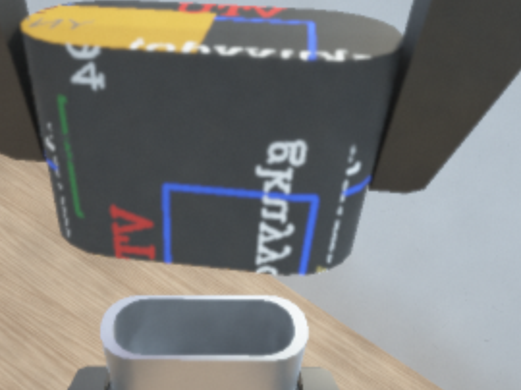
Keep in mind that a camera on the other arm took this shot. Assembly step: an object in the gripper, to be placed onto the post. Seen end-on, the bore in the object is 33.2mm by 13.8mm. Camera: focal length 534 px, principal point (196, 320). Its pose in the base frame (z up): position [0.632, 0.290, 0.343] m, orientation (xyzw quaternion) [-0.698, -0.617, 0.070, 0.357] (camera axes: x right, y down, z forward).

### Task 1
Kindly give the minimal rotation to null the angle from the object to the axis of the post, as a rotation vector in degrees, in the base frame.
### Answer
[3, 6, 3]
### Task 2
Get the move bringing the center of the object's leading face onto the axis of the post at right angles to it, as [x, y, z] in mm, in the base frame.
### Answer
[0.0, 0.0, 0.0]
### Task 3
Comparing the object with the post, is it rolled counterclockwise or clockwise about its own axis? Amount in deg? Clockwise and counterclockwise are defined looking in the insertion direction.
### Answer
Clockwise, 8°
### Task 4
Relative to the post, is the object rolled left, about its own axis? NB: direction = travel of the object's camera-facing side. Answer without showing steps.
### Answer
Yes
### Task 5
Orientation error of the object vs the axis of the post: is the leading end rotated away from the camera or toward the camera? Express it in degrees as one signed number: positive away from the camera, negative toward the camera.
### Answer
-7
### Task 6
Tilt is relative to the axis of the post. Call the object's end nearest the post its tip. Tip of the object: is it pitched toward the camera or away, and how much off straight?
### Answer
Toward, 7°
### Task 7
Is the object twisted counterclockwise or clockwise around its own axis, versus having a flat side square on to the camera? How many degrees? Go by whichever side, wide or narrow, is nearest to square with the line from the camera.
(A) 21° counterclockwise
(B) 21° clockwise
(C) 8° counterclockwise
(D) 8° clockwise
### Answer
D
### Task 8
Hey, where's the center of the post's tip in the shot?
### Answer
(203, 325)
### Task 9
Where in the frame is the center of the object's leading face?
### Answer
(204, 226)
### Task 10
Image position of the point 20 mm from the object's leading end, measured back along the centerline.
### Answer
(208, 61)
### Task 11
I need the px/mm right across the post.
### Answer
6.3
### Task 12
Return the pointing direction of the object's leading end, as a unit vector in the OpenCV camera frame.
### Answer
[-0.01, 0.74, 0.67]
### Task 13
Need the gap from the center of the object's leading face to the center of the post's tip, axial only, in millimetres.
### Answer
20 mm
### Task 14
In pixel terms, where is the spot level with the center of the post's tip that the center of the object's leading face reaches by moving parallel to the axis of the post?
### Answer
(203, 325)
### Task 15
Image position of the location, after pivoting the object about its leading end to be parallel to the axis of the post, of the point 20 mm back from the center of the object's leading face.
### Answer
(205, 70)
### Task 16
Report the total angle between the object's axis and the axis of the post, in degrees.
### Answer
7°
